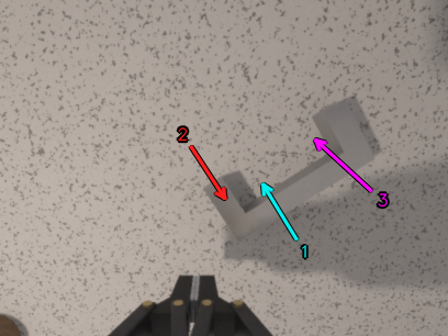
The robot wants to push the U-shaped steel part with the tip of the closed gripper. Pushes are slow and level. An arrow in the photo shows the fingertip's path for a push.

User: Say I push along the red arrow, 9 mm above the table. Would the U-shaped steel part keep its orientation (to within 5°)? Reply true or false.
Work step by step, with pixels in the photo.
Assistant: The push goes from [191, 147] to [224, 198].
In the photo, it goes mostly down.
The center of mass is at [288, 181].
The push's line passes left of the center of mass.
Pushing down, left of the center of mass, turns it counterclockwise.
Answer: false
